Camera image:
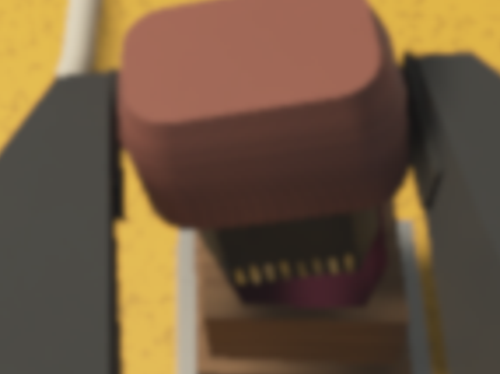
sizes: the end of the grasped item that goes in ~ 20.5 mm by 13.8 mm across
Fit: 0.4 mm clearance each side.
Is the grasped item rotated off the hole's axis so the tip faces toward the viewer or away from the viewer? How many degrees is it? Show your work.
If it were straight, the grasped item would be seen about 24° from end-on
It's seen about 29° from end-on
Its tail end leans 29 - 24 = 5° away from the viewer, so its tip points toward the viewer
Answer: 5° toward
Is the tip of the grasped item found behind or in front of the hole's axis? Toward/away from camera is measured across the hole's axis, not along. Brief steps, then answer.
Tip at (288, 226), hole at (299, 252)
Gap along the axis ≈ 9.7 mm
Pushed straight in, it lands at (287, 257)
Its miss has a component of 6.5 px toward the viewer
Scale that way ≈ 7.27 px/mm
Offset = 6.5 / 7.27 = 0.9 mm
Answer: In front
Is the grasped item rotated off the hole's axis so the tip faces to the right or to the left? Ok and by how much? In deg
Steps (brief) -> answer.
Tip at (288, 226)
30 mm back along its center line: (252, 81)
If it were straight, that would be at (291, 99)
The difference has a component of 40.5 px to the left
At about 10.54 px/mm, that's 40.5 / 10.54 = 3.8 mm
Its tail end leans asin(3.8 / 30) = 7° that way, so its tip points to the right
Answer: 7° right
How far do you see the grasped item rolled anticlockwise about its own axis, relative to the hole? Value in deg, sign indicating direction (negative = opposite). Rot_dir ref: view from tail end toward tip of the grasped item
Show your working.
Across its tip, its midline runs from (203, 237) to (377, 215)
Matched to the hole, that would run from (202, 231) to (378, 222)
So it's rolled about 5° anticlockwise
Answer: 5
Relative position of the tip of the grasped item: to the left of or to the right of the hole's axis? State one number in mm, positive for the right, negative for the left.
-1.5
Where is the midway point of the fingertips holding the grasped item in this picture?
(256, 80)
